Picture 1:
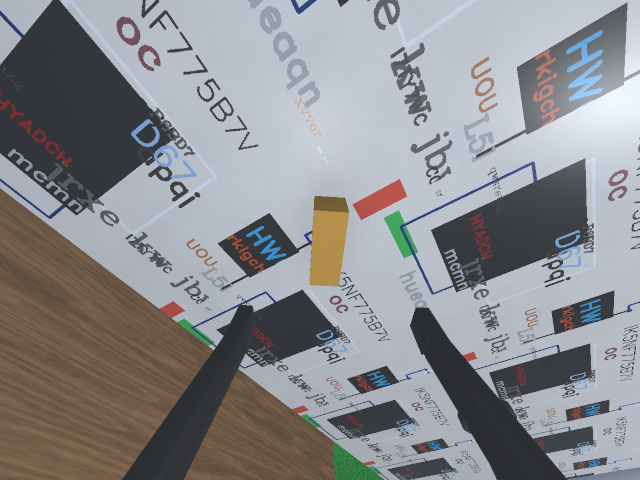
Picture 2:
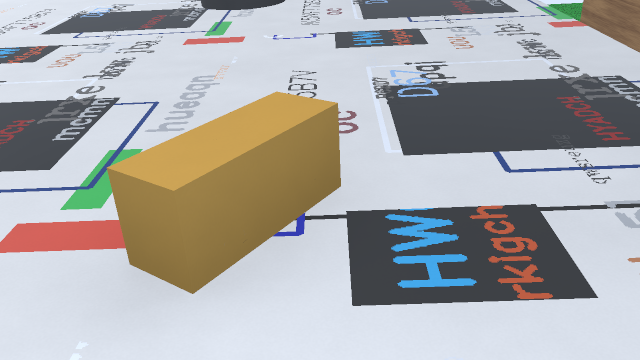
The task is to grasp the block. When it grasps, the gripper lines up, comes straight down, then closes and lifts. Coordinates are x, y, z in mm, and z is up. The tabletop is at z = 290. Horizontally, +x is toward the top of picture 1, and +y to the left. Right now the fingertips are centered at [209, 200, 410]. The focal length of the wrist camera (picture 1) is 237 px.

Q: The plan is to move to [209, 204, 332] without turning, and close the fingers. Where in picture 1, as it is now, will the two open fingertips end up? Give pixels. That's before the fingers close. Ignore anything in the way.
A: [271, 242] and [376, 243]

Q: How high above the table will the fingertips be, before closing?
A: 42 mm

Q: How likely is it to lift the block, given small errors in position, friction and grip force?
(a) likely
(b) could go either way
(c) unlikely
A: c
